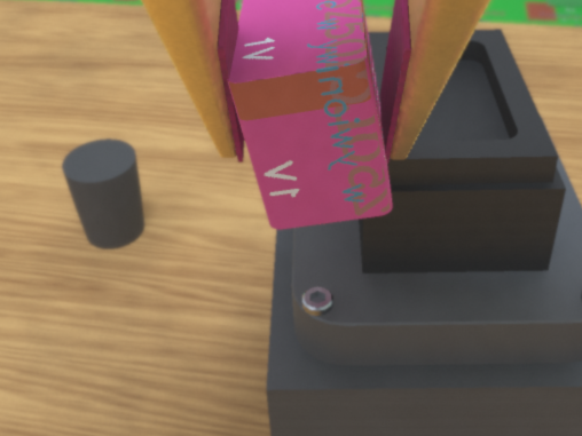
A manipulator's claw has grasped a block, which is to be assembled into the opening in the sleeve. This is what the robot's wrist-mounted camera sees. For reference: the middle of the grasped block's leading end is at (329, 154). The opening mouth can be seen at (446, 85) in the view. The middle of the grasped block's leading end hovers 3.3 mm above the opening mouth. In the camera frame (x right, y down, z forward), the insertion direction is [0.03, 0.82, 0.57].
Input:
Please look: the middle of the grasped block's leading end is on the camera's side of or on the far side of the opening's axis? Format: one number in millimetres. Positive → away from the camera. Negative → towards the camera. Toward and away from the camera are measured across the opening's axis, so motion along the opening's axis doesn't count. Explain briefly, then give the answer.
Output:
Leading end at (329, 154), opening at (446, 85)
Gap along the axis ≈ 3.3 mm
Pushed straight in, it lands at (329, 167)
Its miss has a component of 86.4 px towards the camera
Scale that way ≈ 2.73 px/mm
Offset = 86.4 / 2.73 = 31.6 mm
Final answer: -31.6
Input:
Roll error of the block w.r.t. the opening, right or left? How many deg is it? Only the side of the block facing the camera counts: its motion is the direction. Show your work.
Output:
Across its leading end, its midline runs from (274, 162) to (385, 145)
Matched to the opening, that would run from (274, 162) to (385, 145)
So it's rolled about 0°
Final answer: 0°
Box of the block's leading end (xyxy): [268, 91, 393, 231]
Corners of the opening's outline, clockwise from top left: (384, 42), (482, 40), (521, 139), (401, 141)
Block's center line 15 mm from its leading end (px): (314, 86)
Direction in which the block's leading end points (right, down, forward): [0.19, 0.81, 0.55]
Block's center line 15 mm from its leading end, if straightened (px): (328, 86)
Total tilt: 9°
